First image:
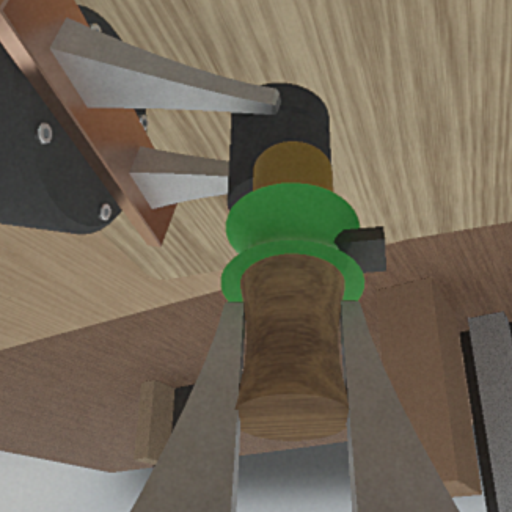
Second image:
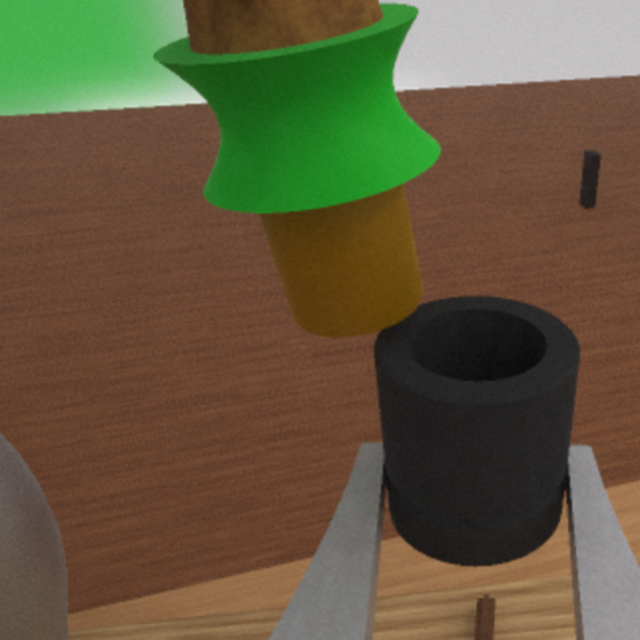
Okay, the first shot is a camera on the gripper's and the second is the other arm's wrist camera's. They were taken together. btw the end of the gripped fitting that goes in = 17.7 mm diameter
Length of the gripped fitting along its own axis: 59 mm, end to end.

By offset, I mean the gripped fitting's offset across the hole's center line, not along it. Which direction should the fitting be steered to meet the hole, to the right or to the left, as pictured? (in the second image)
It should be steered to the right.
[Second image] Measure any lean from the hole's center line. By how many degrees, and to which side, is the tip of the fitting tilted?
7.8° to the right
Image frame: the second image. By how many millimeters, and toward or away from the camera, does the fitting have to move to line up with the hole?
7.0 mm toward the camera.
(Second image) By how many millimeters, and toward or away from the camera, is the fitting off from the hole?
7.0 mm away from the camera.
